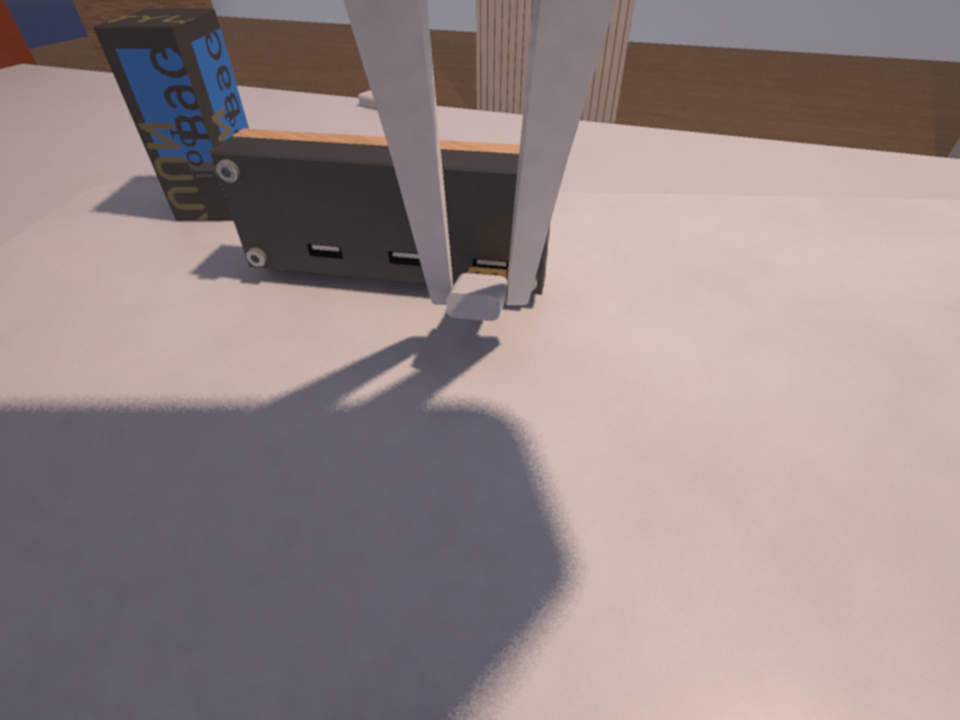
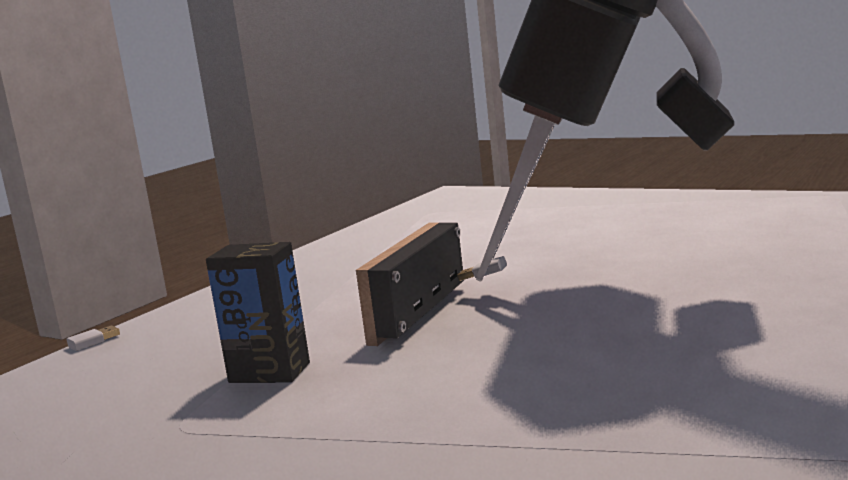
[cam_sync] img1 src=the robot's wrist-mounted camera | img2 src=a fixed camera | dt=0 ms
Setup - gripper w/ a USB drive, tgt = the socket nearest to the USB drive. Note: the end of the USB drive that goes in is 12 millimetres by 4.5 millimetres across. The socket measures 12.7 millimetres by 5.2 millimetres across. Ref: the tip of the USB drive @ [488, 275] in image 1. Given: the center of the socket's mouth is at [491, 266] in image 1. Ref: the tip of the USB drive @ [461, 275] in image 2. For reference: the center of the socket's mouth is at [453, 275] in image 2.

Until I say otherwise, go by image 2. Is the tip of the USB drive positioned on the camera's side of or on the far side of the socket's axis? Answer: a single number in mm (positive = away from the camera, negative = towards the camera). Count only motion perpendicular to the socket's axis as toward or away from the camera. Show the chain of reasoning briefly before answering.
Image 2: tip at [461, 275], socket at [453, 275]
Image 1: tip at [488, 275], socket at [491, 266]
Let g be the gap along the axis, d the offset away from image 2's camera, and s the offset downward in image 2
s ≈ 0.0 mm
In image 2 it looks 4.9 mm out along the axis: 0.92 g + 0.39 d = 4.9
In image 1 it looks -0.2 mm across the axis (right is positive): 1.0 d - 0.08 s = -0.2
Solving: g = 5.4 mm, d = -0.2 mm
Final answer: -0.2

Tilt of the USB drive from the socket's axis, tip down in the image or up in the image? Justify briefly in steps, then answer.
Tip at [461, 275]
30 mm back along its center line: [500, 263]
If it were straight, that would be at [503, 276]
The difference has a component of 12.4 px up in the image
At about 1.52 px/mm, that's 12.4 / 1.52 = 8.2 mm
Its tail end leans asin(8.2 / 30) = 16° that way, so its tip points down in the image
Final answer: down

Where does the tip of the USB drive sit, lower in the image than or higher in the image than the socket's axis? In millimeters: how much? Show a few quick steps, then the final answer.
Tip at [461, 275], socket at [453, 275]
Gap along the axis ≈ 5.4 mm
Pushed straight in, it lands at [453, 275]
Its miss has a component of 0.1 px down in the image
Scale that way ≈ 1.48 px/mm
Offset = 0.1 / 1.48 = 0.1 mm
Final answer: lower, 0.1 mm

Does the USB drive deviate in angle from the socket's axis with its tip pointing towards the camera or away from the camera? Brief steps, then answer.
If it were straight, the USB drive would be seen about 68° from end-on
It's seen about 65° from end-on
Its tail end leans 68 - 65 = 3° towards the camera, so its tip points away from the camera
Final answer: away
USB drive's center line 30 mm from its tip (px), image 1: [473, 305]
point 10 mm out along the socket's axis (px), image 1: [486, 282]
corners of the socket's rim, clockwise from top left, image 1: [472, 258], [510, 261], [509, 274], [472, 271]
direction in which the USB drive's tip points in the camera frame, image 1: [0.14, -0.42, 0.89]
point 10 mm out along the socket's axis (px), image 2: [467, 275]
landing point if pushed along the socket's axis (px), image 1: [490, 266]
